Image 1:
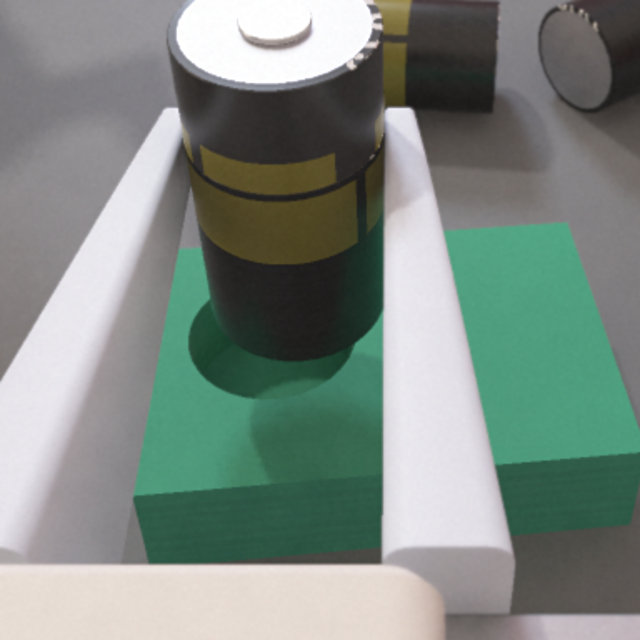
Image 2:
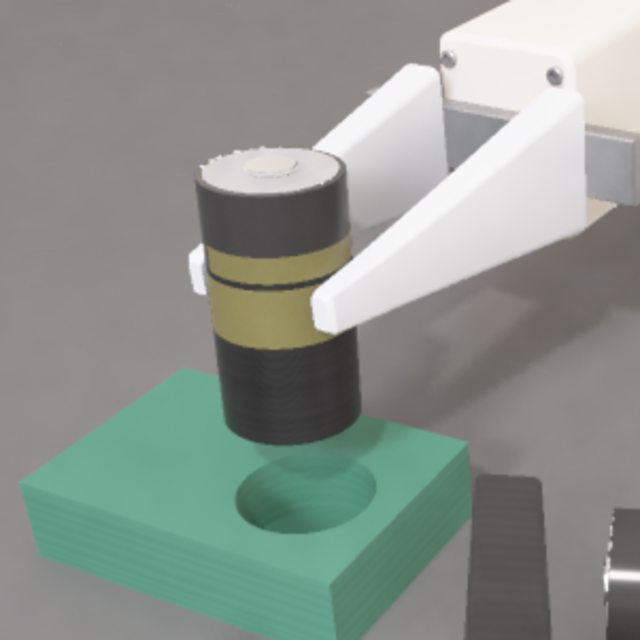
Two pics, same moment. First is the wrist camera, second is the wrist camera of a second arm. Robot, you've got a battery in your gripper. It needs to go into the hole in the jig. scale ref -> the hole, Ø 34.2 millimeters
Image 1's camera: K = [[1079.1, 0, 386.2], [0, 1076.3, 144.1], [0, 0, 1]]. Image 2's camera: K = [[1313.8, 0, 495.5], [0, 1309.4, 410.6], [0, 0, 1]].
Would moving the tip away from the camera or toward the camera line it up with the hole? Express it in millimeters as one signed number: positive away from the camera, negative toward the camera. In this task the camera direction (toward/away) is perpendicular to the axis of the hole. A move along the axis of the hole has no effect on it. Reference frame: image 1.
7.0
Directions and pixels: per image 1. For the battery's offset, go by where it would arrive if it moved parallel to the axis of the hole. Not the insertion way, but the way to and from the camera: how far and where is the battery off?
7.0 mm too close to the camera
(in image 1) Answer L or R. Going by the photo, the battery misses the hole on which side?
R
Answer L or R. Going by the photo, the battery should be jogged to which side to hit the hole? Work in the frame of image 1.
L
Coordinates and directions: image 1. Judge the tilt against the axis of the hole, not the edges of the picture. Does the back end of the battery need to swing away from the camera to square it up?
Yes
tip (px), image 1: [299, 293]
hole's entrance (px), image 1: [272, 332]
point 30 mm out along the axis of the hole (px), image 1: [262, 222]
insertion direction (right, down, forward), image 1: [0.00, 0.79, 0.61]
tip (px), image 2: [293, 411]
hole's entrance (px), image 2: [306, 491]
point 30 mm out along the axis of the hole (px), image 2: [291, 385]
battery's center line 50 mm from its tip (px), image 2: [275, 216]
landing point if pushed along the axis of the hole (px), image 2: [301, 471]
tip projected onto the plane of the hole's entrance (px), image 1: [303, 355]
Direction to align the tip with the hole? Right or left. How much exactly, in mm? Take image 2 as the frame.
right, 0.4 mm
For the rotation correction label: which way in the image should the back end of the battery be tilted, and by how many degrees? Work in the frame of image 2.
Left, 2°
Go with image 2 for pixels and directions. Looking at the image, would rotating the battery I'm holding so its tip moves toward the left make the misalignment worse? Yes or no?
Yes
